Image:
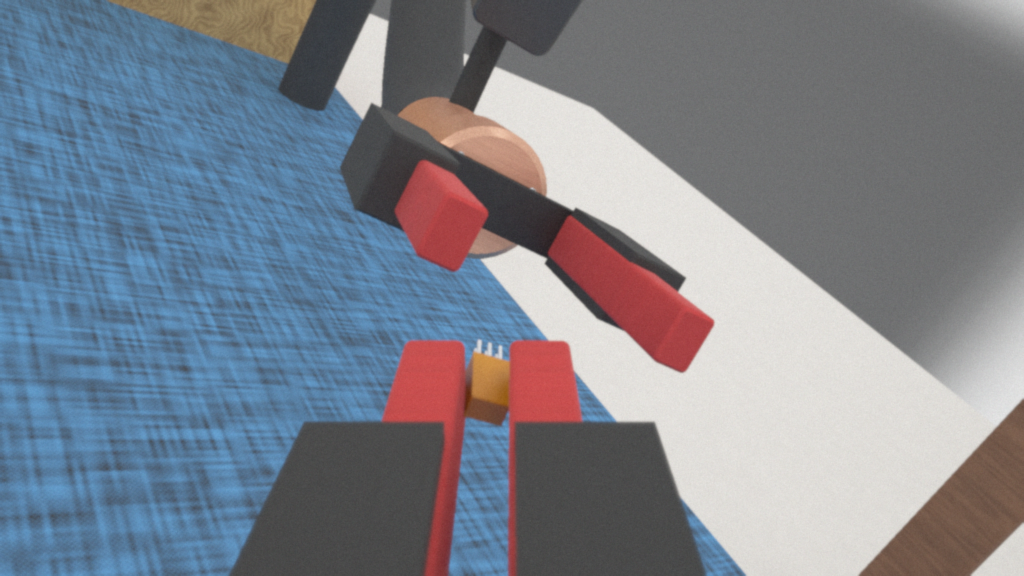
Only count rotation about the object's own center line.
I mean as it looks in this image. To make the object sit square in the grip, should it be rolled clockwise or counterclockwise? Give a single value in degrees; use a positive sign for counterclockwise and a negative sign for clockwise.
20
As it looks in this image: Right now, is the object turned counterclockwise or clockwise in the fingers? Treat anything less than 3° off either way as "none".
Clockwise
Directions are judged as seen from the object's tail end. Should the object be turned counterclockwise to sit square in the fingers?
Yes
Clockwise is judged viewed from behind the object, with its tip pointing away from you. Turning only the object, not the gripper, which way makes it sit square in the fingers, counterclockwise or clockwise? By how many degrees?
20° counterclockwise
